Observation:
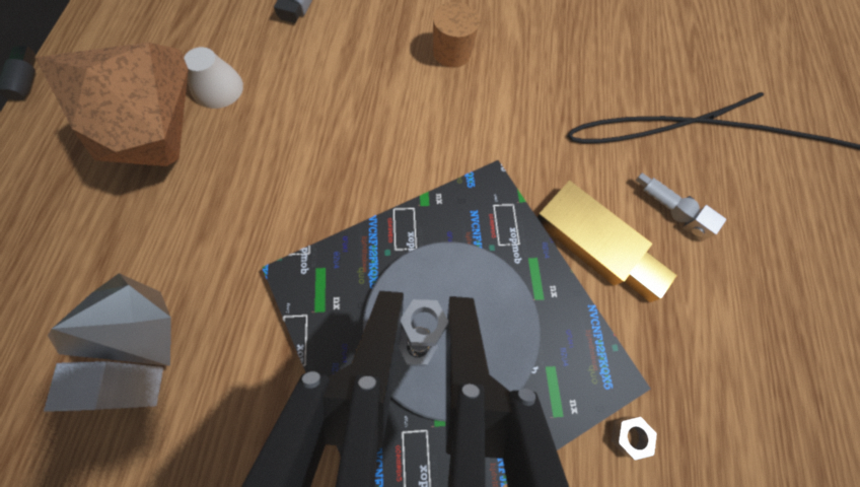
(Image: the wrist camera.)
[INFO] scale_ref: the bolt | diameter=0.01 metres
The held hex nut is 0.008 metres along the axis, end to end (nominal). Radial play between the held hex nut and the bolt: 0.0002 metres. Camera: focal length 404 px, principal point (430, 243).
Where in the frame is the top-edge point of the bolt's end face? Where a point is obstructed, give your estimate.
(419, 327)
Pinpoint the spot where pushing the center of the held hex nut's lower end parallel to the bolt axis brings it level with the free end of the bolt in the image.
(423, 326)
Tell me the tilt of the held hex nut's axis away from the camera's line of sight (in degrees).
11.4
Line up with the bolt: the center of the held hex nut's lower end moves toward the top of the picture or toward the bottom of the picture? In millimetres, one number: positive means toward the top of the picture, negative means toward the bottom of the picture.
-5
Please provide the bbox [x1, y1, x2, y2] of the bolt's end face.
[407, 327, 431, 351]
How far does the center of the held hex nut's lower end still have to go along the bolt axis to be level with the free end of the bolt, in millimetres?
Can't tell exactly when looking along the axis: probably 0 to 12 mm. A side view would settle it.
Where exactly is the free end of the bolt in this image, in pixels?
(419, 339)
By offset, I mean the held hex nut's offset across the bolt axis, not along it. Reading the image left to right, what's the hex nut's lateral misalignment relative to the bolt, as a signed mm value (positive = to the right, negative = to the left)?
+2 mm
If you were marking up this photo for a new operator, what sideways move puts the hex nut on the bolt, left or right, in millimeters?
Left, 2 mm
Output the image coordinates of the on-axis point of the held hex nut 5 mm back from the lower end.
(424, 322)
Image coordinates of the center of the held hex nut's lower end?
(424, 325)
